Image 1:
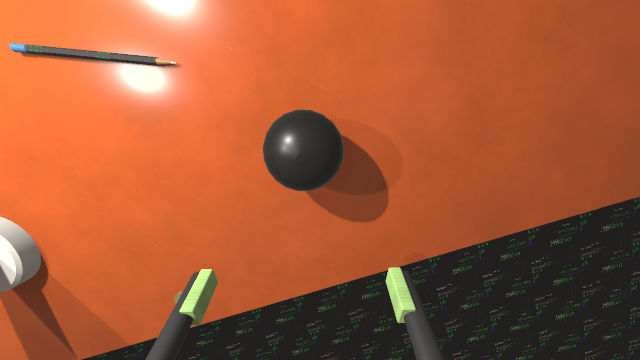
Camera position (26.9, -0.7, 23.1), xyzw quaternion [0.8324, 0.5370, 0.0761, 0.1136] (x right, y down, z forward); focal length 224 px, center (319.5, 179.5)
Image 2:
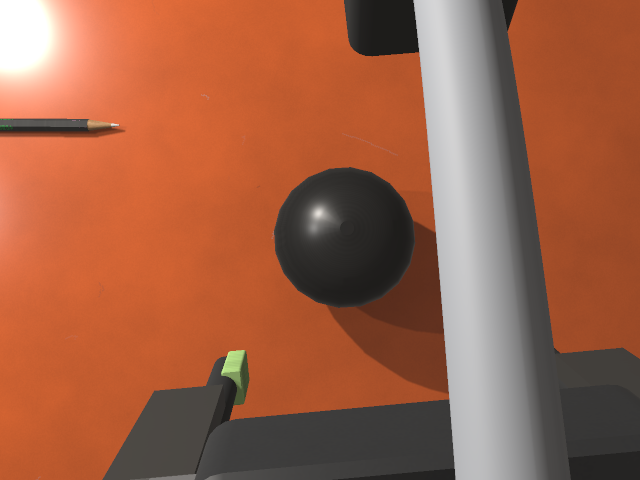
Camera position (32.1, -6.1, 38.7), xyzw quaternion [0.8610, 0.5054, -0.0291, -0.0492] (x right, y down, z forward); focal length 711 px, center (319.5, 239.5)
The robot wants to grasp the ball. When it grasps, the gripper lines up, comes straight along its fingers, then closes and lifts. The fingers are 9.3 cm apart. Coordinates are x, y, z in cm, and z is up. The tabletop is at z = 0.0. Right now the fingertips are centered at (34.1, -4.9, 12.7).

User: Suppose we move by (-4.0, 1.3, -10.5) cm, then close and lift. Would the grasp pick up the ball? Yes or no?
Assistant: Yes

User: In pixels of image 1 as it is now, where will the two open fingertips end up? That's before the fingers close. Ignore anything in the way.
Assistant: (254, 162) and (353, 161)

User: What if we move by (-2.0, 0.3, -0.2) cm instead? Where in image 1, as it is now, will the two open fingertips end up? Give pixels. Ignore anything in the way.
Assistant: (202, 241) and (378, 240)

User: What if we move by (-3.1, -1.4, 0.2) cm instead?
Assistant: (157, 241) and (341, 239)
